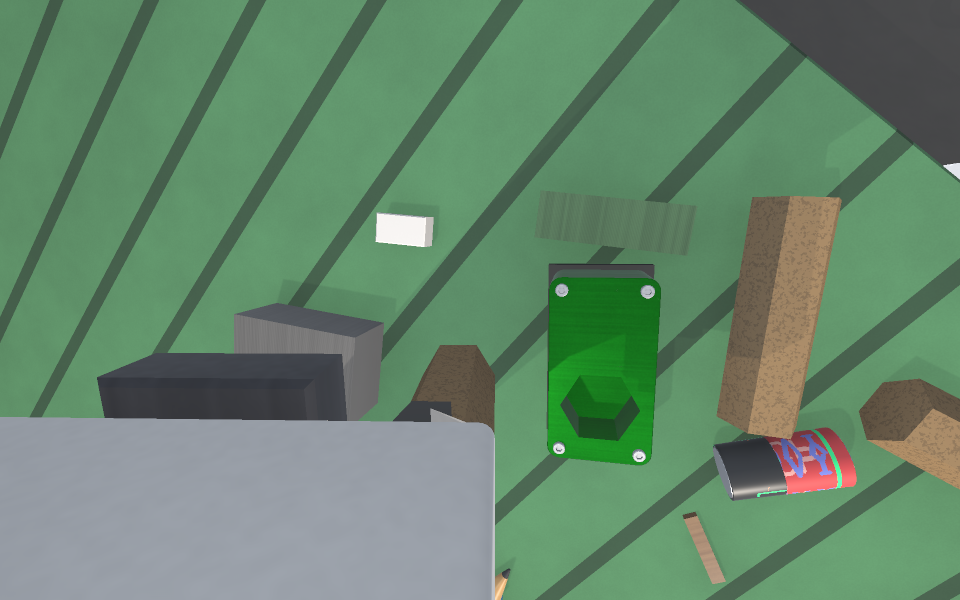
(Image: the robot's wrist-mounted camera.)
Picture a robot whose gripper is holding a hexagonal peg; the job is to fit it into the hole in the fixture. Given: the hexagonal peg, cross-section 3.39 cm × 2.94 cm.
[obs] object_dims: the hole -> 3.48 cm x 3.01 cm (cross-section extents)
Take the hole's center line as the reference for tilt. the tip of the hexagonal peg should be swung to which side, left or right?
right
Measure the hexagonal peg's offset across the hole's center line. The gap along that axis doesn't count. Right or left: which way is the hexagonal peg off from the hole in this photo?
It's off to the left.
